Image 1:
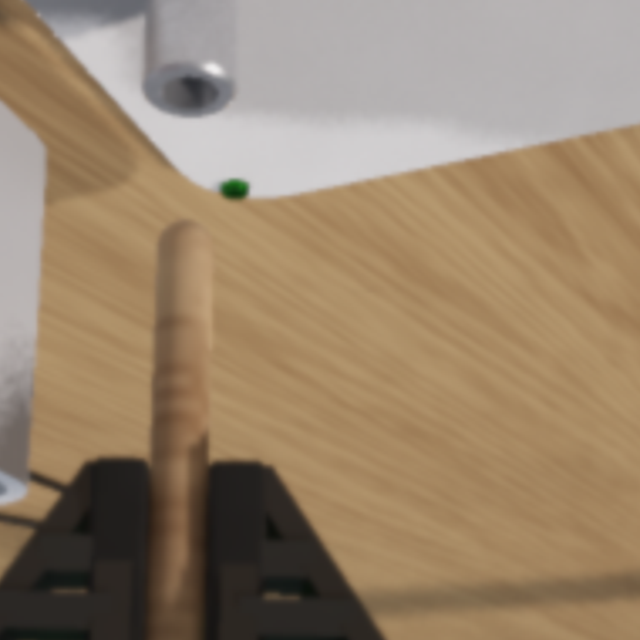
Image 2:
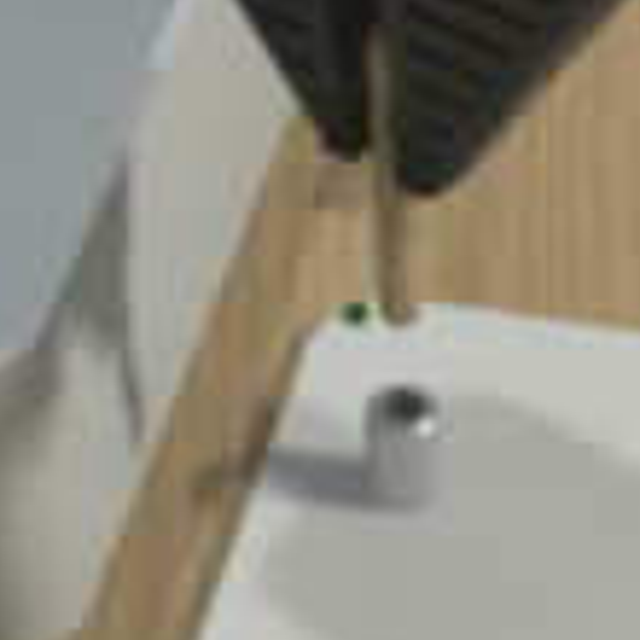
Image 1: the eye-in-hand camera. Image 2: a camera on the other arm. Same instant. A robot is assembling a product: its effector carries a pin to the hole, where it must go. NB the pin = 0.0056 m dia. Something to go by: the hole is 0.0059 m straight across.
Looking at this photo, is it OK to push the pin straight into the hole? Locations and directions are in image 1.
Yes. It's lined up and straight, so slide it straight in.
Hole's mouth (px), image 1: (189, 93)
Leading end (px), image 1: (185, 223)
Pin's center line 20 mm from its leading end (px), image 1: (180, 415)
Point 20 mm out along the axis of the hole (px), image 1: (184, 276)
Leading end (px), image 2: (399, 322)
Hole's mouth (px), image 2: (401, 406)
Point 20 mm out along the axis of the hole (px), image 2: (399, 287)
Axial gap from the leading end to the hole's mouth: 14 mm
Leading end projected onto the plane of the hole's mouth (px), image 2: (401, 406)
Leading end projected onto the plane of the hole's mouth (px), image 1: (189, 93)
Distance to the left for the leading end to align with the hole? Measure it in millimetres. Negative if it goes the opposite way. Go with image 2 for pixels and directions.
0
